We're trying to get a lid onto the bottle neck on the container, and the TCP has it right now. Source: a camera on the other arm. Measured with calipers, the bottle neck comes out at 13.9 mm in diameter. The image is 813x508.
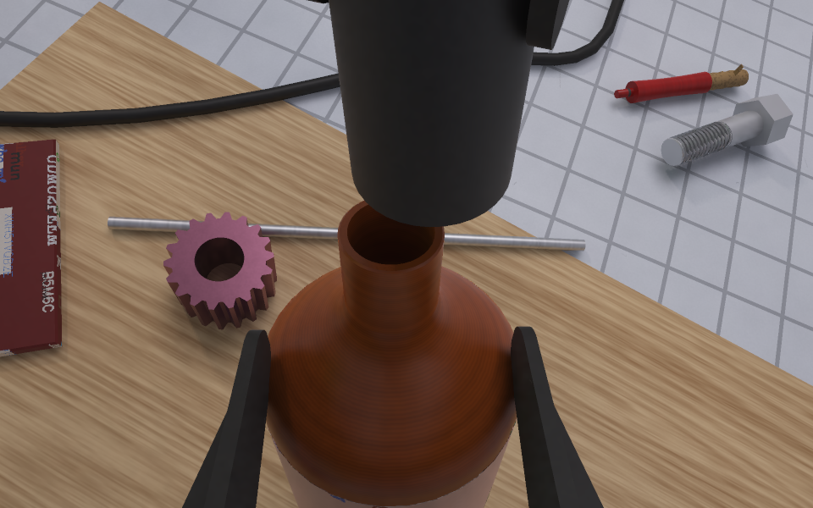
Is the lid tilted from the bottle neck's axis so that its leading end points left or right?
right
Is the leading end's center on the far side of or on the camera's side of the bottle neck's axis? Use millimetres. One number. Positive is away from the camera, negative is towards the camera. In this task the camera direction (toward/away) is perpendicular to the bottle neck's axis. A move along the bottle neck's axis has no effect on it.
1
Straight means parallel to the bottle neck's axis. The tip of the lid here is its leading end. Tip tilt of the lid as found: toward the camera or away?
As found, the tip is tilted 4° away from the camera.
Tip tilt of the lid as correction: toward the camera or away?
As correction, the tip should be tilted 4° toward the camera.
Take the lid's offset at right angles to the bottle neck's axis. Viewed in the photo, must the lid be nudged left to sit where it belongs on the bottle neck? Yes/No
Yes
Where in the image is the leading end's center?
[431, 166]
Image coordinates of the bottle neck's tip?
[391, 230]
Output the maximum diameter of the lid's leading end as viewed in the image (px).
159 px
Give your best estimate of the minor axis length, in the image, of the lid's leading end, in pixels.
114 px
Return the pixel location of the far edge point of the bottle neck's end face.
[393, 193]
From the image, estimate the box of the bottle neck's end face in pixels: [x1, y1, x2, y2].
[337, 193, 444, 272]
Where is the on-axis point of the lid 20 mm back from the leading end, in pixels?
[434, 8]
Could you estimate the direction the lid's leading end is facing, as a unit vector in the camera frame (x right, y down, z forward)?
[0.01, 0.59, 0.81]
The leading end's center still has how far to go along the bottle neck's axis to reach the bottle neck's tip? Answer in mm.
10 mm
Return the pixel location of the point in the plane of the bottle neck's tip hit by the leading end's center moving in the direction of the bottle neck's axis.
[427, 227]
